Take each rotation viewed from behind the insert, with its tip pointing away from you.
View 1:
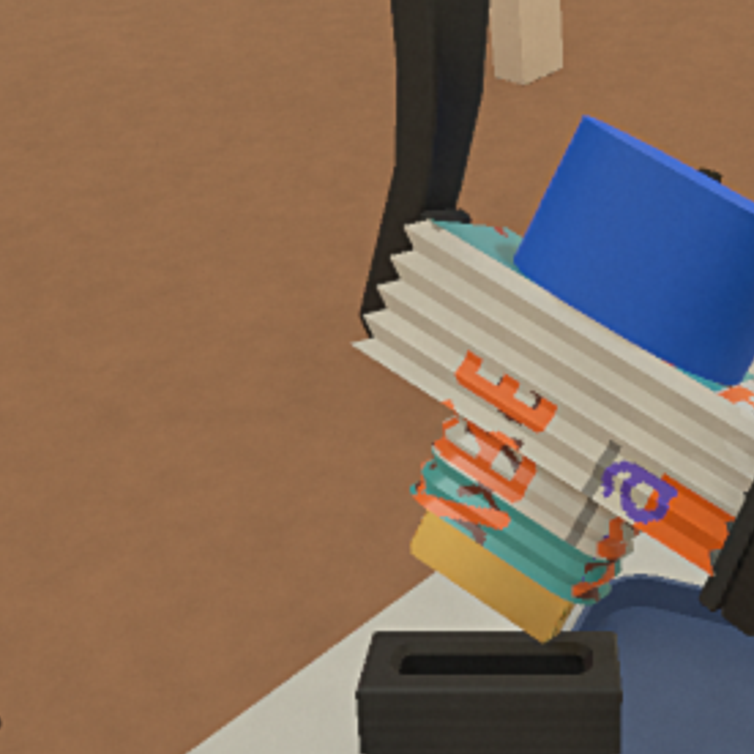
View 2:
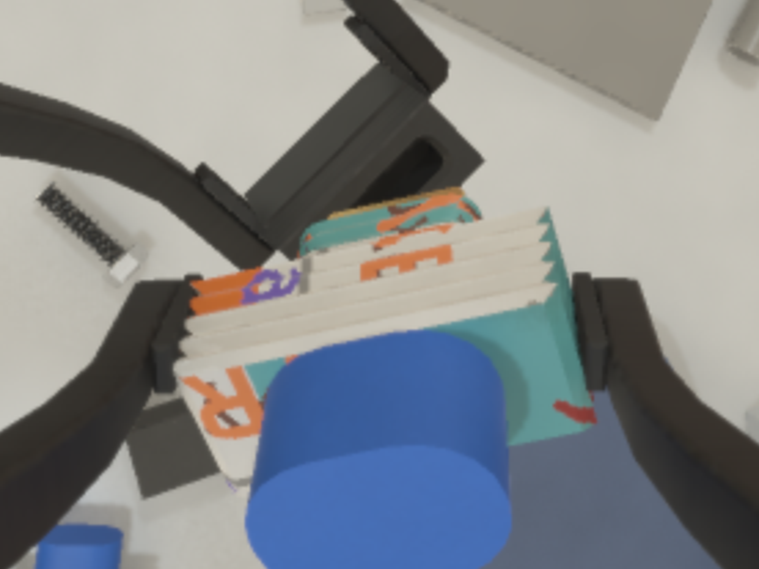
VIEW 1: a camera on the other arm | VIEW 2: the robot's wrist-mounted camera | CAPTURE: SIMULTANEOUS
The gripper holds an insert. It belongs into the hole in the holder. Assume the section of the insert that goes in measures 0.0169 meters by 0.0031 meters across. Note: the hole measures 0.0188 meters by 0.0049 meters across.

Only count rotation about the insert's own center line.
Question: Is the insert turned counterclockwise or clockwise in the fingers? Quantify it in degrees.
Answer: counterclockwise, 15°
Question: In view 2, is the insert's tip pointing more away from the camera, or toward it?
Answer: away
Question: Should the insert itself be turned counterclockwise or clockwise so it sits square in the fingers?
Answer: clockwise
